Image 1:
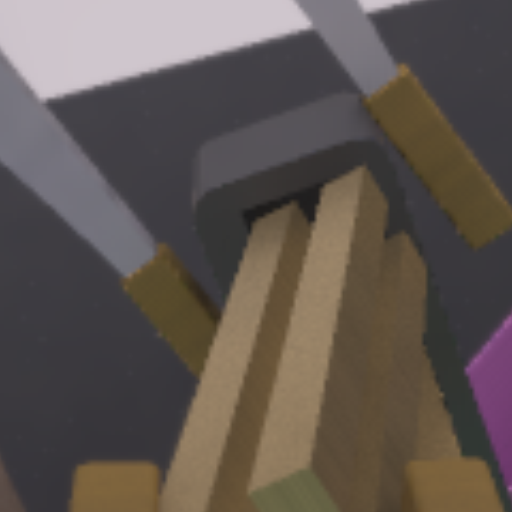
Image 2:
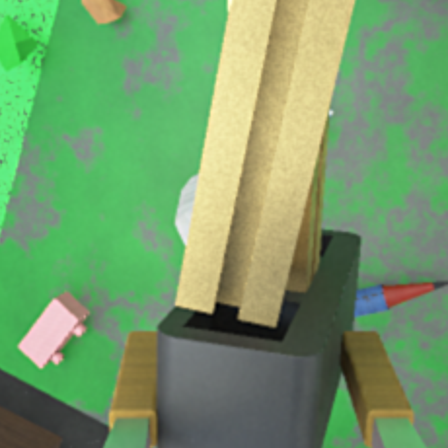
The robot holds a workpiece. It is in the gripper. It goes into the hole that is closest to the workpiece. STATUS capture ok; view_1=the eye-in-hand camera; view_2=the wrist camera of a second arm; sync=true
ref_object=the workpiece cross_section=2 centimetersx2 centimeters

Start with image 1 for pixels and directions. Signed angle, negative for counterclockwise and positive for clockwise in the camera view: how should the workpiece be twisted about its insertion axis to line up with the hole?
11°
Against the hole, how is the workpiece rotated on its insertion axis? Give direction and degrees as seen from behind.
Anticlockwise 11°
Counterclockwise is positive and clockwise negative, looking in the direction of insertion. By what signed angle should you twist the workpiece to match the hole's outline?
-11°
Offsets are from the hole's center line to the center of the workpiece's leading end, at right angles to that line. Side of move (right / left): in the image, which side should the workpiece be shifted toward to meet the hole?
Left
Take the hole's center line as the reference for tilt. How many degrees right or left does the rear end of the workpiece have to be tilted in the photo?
10° right.
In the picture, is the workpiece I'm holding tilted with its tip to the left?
No
